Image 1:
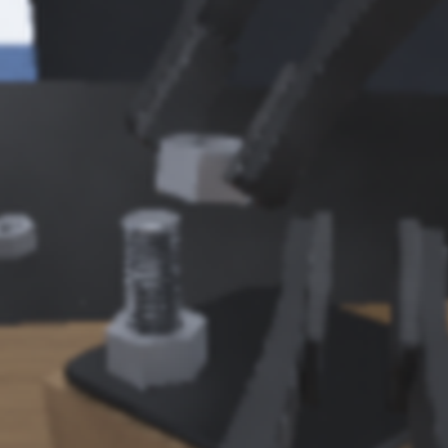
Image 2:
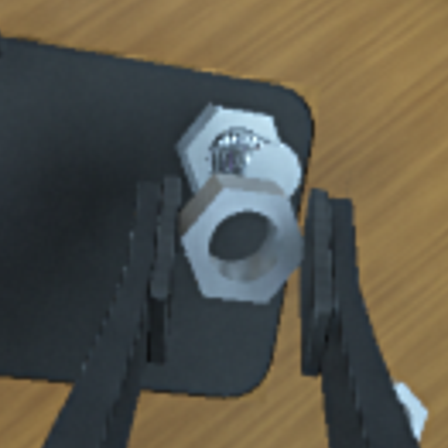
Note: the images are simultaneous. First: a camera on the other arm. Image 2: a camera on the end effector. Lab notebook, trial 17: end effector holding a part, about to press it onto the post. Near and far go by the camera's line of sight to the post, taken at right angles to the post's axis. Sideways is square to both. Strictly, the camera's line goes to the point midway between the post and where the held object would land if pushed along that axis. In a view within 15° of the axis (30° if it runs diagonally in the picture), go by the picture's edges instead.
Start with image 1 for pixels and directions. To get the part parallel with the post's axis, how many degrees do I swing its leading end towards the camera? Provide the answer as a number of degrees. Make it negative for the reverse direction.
-4
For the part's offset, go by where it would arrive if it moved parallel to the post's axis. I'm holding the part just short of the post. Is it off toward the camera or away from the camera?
It's off away from the camera.
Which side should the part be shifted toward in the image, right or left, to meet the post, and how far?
Left, 10.1 mm
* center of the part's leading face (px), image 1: (207, 192)
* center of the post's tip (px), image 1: (150, 218)
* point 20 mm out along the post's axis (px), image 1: (146, 106)
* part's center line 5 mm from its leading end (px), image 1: (210, 164)
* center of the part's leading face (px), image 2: (234, 227)
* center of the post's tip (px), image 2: (272, 174)
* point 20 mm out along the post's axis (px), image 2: (316, 193)
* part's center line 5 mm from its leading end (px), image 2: (240, 238)
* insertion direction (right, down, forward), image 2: [-0.22, -0.11, 0.97]
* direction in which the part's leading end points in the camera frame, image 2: [-0.15, -0.24, 0.96]
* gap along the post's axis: 4.1 mm
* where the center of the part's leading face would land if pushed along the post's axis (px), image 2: (227, 222)
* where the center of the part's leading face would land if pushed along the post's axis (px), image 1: (207, 214)
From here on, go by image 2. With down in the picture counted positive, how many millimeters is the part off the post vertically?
9.9 mm
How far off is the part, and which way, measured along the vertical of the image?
9.9 mm toward the bottom
